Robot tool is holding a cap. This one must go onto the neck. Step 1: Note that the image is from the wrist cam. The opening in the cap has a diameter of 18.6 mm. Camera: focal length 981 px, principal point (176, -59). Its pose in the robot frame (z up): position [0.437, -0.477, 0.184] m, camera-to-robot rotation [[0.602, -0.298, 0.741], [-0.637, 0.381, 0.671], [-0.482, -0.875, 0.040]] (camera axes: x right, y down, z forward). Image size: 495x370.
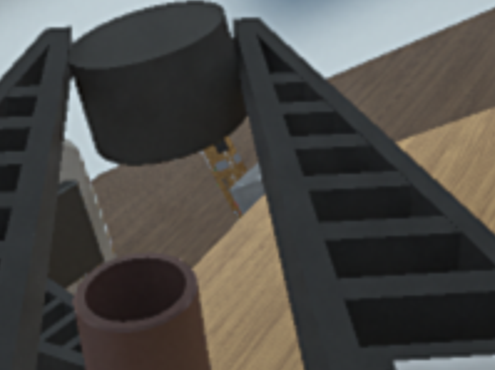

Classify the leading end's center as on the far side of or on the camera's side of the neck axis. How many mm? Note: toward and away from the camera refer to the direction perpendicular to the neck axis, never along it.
7.8 mm to the far side
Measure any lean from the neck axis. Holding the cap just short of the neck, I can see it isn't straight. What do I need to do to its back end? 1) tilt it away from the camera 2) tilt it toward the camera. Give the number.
2
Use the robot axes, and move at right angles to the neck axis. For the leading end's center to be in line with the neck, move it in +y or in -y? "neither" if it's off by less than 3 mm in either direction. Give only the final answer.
neither
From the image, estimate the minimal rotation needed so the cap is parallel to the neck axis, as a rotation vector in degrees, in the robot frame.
[7, 2, 1]
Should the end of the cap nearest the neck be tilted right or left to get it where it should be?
left
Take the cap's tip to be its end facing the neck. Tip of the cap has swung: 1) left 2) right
2
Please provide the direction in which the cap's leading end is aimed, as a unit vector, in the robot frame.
[0.05, 0.34, -0.94]
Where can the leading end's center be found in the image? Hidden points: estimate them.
(172, 125)
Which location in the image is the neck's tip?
(135, 288)
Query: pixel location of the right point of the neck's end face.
(197, 277)
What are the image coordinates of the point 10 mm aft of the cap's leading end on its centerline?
(153, 60)
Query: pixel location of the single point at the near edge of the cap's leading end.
(180, 159)
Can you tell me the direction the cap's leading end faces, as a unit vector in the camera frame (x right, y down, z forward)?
[0.26, 0.94, 0.23]
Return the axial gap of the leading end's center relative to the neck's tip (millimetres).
19.5
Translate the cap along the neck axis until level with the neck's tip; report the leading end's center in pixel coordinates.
(190, 245)
